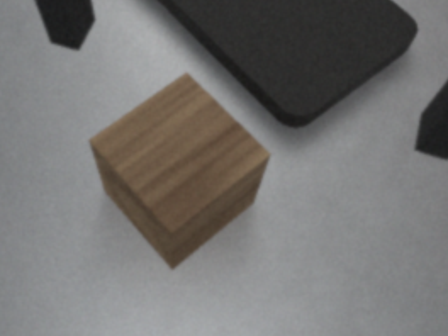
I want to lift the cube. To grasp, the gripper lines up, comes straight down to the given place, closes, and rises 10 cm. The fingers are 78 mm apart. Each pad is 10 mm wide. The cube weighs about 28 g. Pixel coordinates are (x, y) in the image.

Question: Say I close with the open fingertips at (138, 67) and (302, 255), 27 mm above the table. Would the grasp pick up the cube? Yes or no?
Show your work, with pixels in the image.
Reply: Way in: clear.
The fingers overlap it by 9 mm from their tips.
Width at the pads: 36 mm
Once gripped, the pads press on it head-on.
Weight: about 28 g
Center of mass: (179, 174), 10 mm horizontally from the middle of where it's gripped
The pads can hold that.
Answer: Yes
